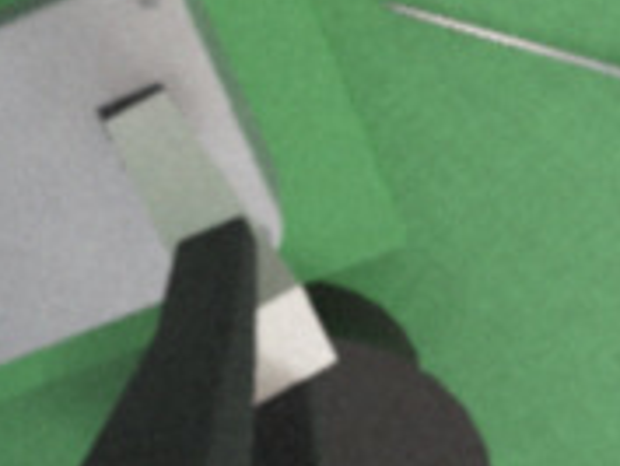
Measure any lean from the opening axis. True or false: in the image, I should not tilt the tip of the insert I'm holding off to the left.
True
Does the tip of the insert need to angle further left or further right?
Further right
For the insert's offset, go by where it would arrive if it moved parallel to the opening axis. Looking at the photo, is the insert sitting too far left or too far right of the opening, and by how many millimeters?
Too far right, 1 mm
